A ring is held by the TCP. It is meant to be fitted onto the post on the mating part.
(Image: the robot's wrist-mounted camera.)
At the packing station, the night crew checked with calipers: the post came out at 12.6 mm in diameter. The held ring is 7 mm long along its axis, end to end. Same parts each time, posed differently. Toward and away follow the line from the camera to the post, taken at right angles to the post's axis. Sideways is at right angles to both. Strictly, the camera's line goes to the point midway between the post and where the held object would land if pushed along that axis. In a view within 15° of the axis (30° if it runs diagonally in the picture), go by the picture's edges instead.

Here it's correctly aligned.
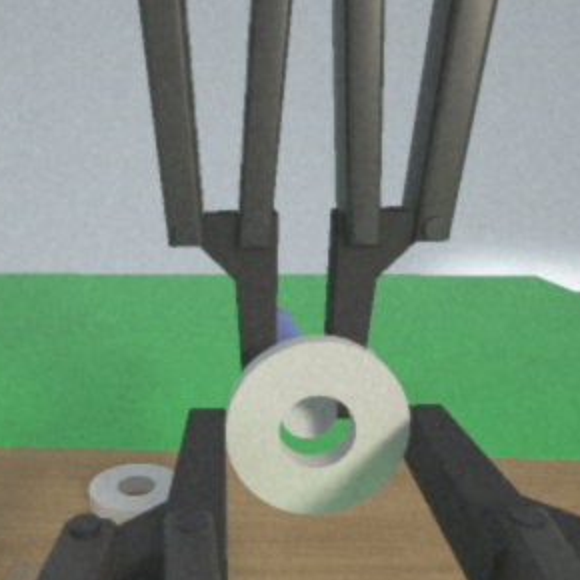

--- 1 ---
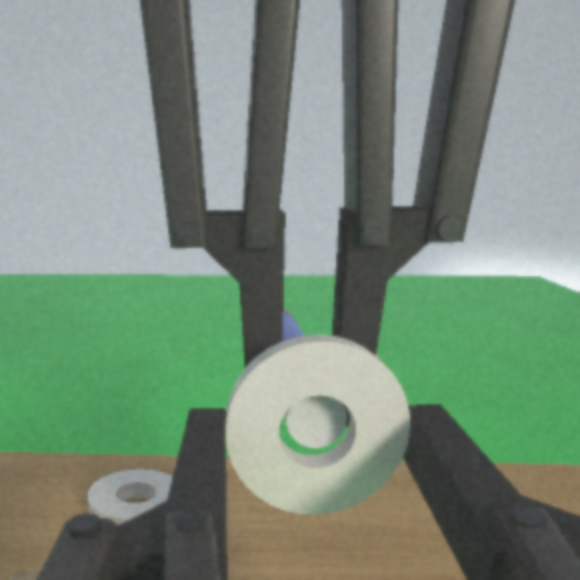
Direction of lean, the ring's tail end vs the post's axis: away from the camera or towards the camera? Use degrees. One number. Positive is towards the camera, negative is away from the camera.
0
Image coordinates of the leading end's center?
(312,421)
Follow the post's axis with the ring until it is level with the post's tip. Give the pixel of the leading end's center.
(312,420)
